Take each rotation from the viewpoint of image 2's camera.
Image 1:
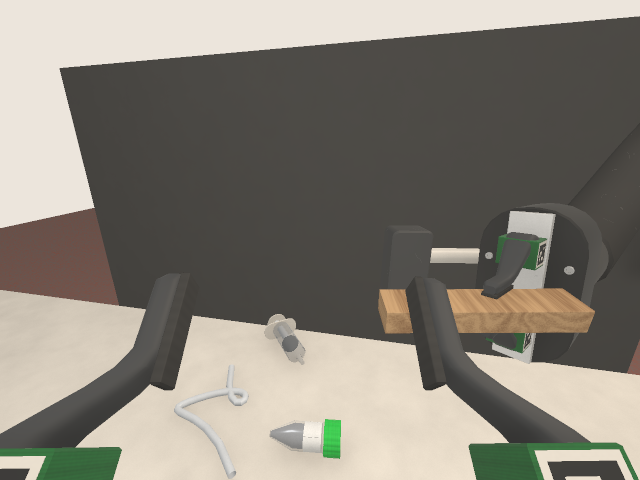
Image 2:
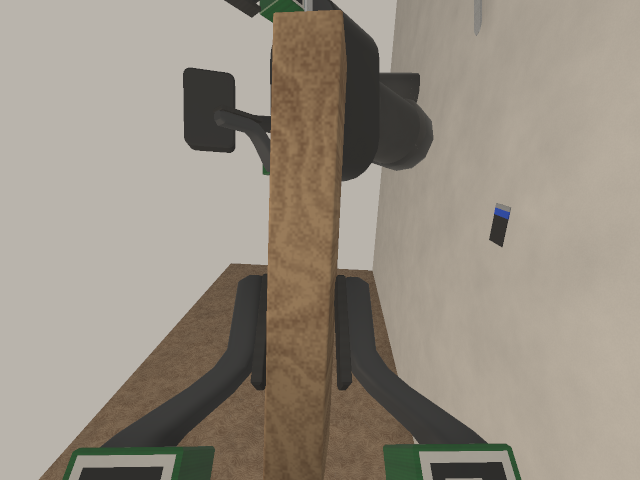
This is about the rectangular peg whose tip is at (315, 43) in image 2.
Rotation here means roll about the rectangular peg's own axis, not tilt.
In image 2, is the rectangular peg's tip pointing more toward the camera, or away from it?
away
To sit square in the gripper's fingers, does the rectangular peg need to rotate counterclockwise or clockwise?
clockwise
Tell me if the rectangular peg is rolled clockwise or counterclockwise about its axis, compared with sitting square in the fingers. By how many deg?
counterclockwise, 10 degrees
